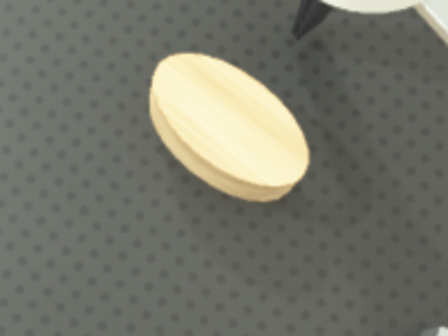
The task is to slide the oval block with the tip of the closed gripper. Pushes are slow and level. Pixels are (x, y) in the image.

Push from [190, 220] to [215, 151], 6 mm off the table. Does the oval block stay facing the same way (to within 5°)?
Yes
